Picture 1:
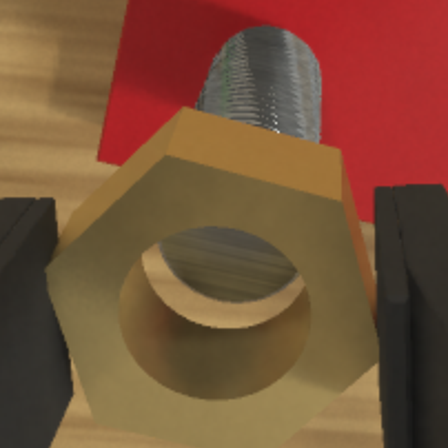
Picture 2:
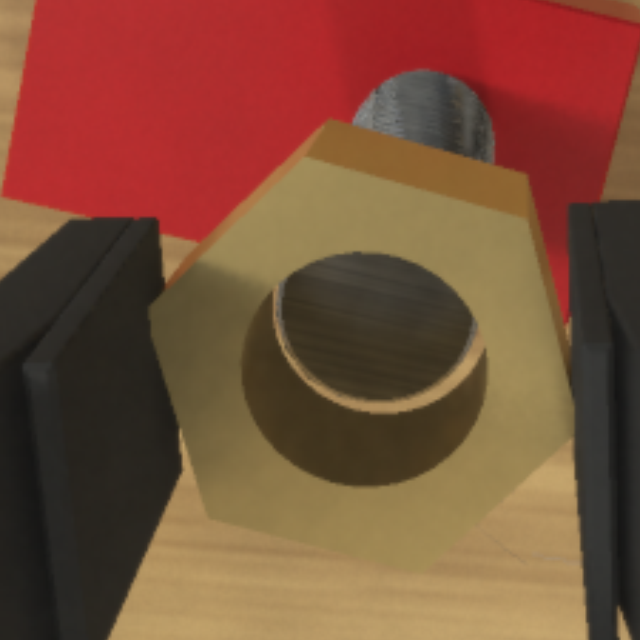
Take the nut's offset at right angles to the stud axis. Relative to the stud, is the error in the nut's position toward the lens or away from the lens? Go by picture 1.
Away from the lens
